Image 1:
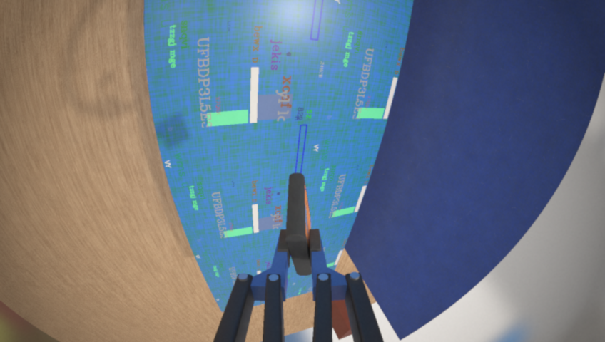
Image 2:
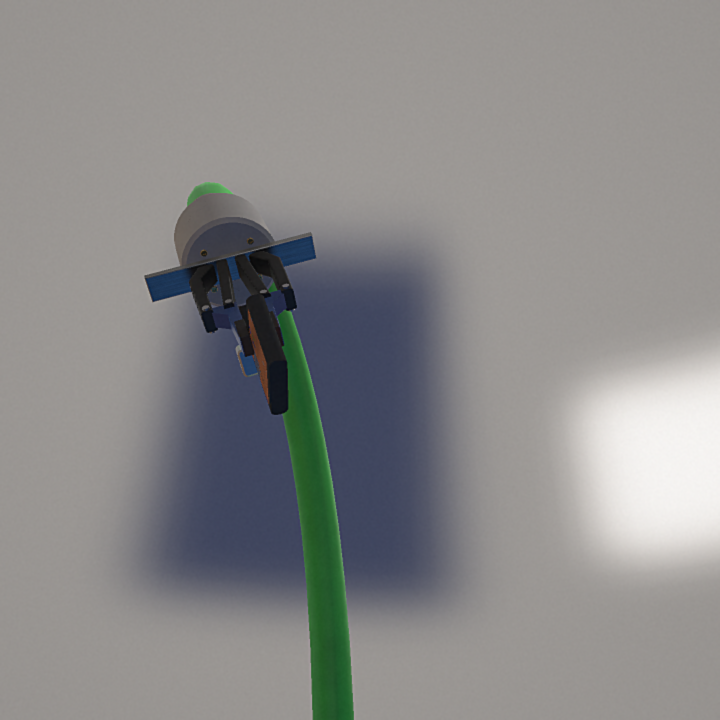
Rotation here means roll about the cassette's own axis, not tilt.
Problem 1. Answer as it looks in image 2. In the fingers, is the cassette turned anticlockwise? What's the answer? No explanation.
no

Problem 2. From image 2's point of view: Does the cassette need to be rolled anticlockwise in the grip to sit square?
yes
